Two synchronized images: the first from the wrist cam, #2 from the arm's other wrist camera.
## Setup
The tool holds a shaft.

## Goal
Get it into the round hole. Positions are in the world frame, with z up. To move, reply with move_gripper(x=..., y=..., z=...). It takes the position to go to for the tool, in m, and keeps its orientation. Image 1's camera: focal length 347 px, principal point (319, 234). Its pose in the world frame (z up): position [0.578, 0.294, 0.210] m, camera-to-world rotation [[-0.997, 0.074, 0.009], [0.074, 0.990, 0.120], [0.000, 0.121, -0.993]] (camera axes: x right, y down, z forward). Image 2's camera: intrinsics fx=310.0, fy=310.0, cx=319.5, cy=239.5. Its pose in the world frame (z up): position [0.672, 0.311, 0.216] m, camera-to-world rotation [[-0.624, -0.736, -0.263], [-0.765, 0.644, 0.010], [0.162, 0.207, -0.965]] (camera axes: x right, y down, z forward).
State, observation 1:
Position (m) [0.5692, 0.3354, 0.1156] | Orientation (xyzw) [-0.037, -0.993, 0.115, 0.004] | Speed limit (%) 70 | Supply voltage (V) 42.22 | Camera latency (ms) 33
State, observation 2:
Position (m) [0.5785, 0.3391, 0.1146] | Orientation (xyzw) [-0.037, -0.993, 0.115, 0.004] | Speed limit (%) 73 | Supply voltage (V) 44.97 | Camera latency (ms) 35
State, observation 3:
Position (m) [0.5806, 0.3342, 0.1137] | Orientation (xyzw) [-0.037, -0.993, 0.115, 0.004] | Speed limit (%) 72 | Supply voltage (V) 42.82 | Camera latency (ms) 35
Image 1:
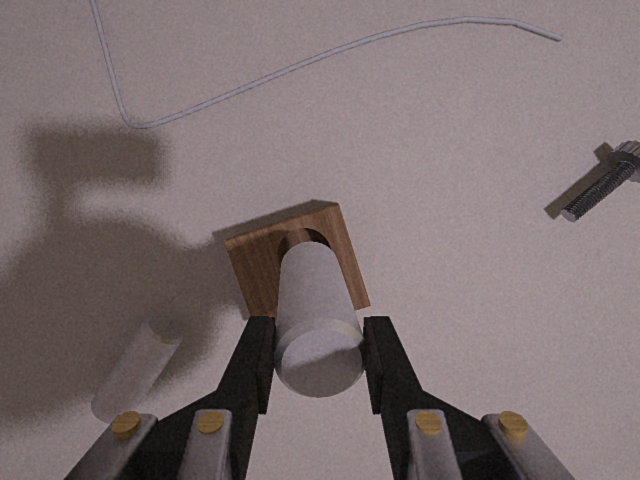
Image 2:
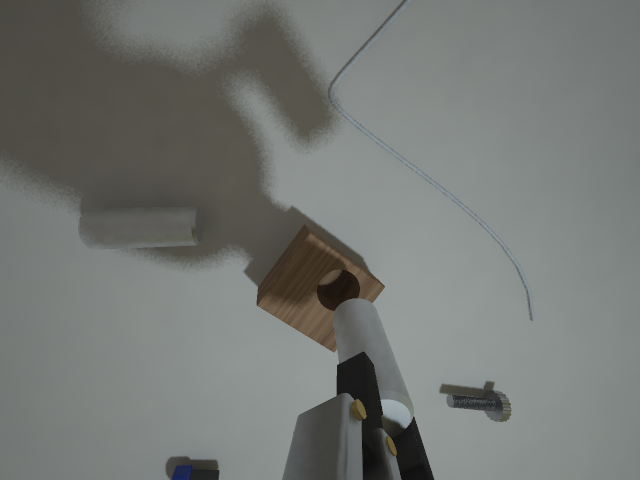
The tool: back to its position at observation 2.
move_gripper(x=0.5785, y=0.3391, z=0.1146)
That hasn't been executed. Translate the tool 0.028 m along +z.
move_gripper(x=0.5806, y=0.3342, z=0.1417)
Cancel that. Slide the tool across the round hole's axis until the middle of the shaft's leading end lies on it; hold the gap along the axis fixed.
move_gripper(x=0.5842, y=0.3341, z=0.1137)
